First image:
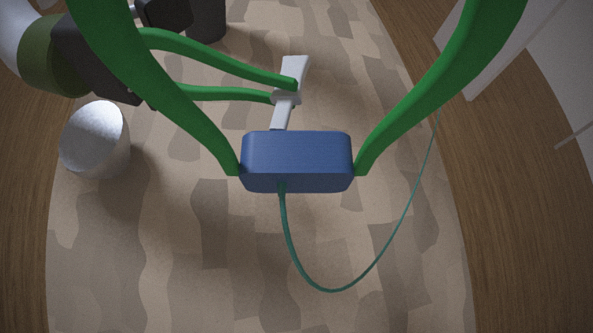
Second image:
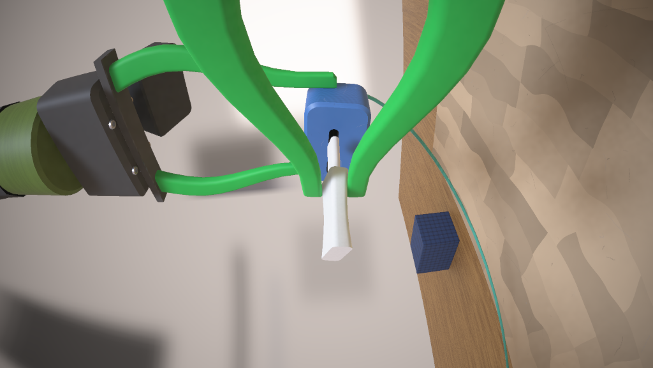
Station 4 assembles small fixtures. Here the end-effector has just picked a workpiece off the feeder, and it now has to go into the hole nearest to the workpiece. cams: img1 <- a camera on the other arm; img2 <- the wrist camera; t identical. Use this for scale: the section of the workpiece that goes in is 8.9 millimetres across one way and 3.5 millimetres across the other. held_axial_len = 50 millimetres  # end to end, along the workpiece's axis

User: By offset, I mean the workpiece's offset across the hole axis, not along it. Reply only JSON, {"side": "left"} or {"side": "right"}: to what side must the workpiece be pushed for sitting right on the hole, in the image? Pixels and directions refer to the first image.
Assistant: {"side": "right"}

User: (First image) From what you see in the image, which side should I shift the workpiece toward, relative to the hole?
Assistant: The right

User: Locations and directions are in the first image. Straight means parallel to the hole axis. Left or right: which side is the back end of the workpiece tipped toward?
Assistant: Right

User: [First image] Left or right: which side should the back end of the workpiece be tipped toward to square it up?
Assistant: Left

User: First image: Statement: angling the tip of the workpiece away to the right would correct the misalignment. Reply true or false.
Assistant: true
